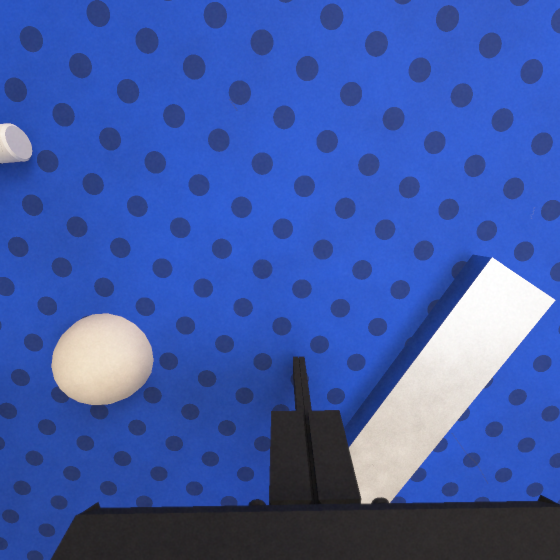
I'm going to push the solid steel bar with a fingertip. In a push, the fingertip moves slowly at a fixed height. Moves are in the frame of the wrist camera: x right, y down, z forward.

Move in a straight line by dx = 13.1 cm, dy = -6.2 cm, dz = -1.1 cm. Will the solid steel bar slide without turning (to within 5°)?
No

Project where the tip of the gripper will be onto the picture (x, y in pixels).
(554, 251)

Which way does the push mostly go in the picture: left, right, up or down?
right

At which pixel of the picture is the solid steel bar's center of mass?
(418, 398)
